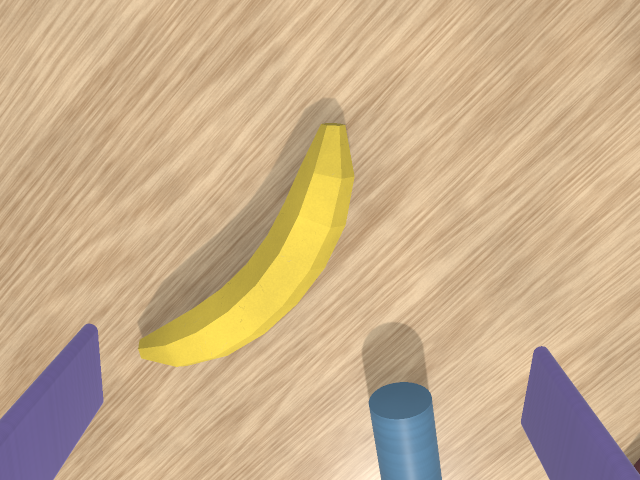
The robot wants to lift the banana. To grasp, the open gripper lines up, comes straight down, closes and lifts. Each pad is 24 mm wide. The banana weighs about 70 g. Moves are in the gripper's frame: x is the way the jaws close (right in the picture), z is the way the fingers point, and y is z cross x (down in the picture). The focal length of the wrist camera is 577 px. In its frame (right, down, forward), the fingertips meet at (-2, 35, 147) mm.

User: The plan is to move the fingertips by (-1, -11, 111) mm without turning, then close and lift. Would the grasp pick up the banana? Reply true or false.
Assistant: false
